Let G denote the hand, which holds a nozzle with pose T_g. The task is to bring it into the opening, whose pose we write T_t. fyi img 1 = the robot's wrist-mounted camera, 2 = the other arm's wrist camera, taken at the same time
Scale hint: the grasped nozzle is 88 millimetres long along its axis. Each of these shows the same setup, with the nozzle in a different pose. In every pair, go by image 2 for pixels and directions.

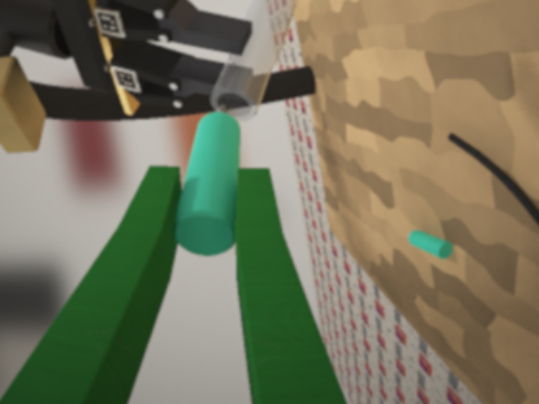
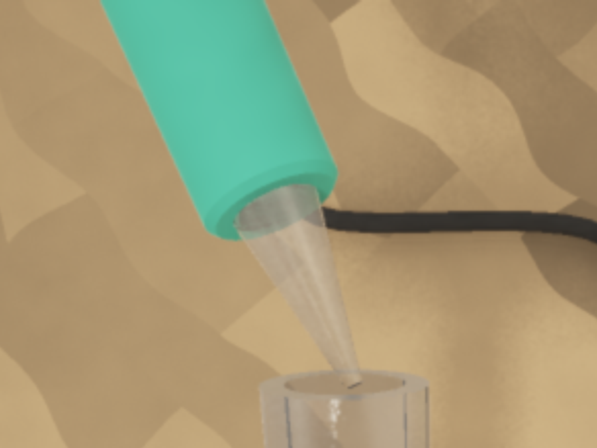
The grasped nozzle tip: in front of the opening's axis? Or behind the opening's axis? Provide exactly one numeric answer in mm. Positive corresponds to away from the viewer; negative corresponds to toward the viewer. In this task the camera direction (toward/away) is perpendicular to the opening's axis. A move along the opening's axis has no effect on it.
-5
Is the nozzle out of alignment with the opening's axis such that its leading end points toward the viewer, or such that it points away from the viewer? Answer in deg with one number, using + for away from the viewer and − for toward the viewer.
-19

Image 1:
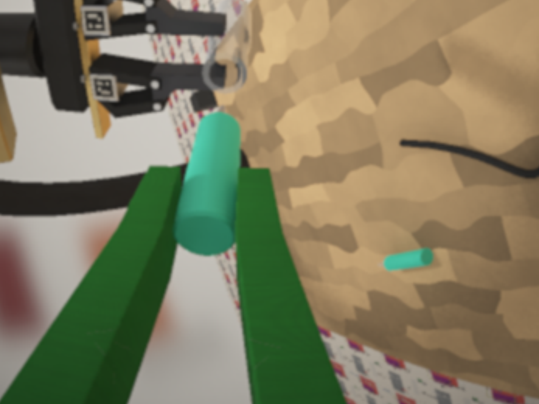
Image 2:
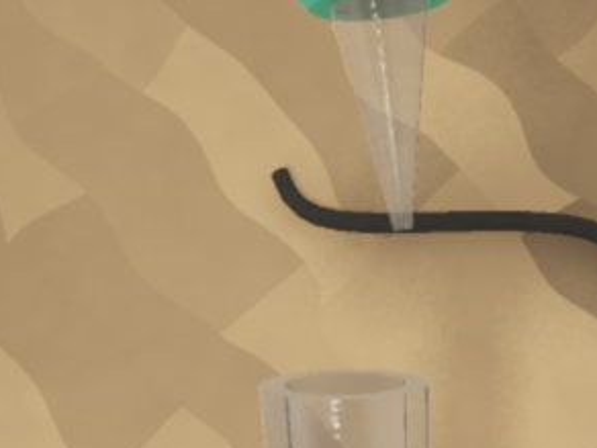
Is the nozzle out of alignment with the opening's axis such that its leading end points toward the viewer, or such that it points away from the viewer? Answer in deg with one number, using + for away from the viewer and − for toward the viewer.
-1

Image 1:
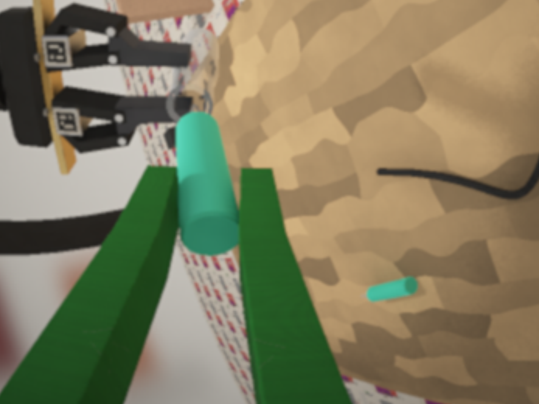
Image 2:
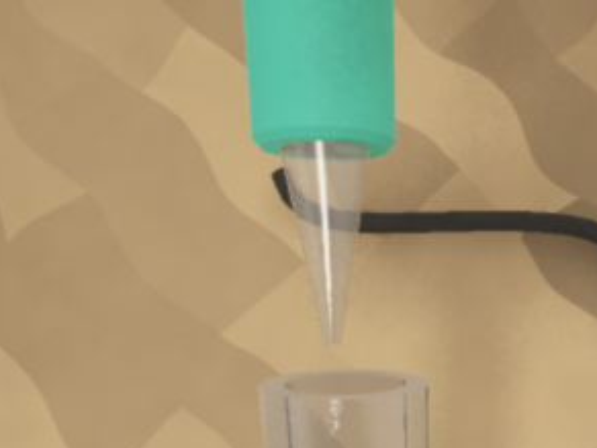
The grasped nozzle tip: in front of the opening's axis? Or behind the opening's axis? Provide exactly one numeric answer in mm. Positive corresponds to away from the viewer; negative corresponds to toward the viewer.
+3
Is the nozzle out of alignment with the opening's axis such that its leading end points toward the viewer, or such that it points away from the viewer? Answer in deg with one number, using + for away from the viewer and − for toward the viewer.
-6

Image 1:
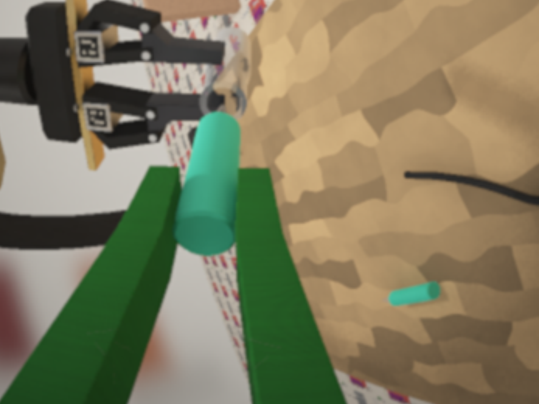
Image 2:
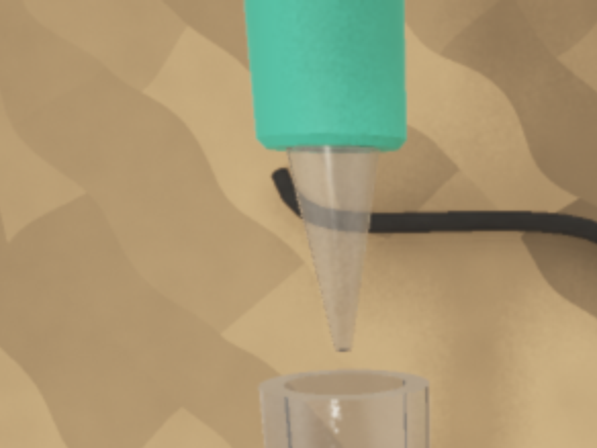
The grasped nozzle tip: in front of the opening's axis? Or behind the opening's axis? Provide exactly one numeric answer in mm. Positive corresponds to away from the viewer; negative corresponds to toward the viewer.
0
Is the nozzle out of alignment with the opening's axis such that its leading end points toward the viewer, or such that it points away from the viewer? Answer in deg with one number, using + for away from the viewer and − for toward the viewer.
0
